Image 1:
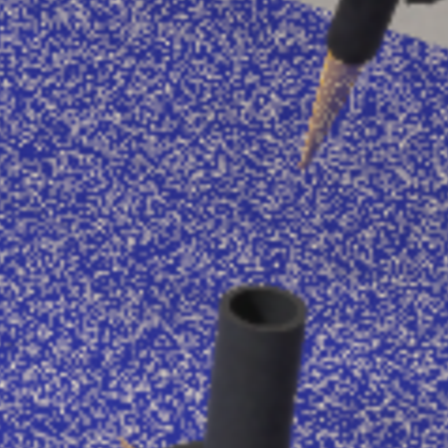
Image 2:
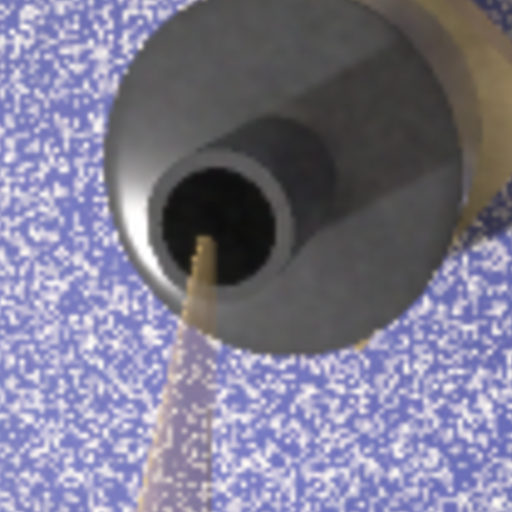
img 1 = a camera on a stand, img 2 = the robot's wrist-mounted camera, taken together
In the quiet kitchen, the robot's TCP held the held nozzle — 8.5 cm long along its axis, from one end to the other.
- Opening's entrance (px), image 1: [263, 307]
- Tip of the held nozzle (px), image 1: [302, 167]
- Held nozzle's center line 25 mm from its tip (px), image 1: [328, 103]
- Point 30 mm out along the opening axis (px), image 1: [279, 181]
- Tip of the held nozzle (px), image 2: [207, 243]
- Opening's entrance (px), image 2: [218, 227]
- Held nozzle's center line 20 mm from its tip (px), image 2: [190, 378]
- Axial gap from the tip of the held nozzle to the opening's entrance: 31.8 mm
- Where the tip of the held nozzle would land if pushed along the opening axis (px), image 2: [256, 202]
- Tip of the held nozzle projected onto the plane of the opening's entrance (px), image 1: [285, 300]
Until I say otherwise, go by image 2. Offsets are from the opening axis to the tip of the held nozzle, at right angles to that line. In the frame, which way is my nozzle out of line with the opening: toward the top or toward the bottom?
top
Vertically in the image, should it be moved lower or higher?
Lower
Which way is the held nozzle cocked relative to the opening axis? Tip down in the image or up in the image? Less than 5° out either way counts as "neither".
Up
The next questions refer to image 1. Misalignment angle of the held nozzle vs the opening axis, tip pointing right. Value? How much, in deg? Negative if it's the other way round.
-7
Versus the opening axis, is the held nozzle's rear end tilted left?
No
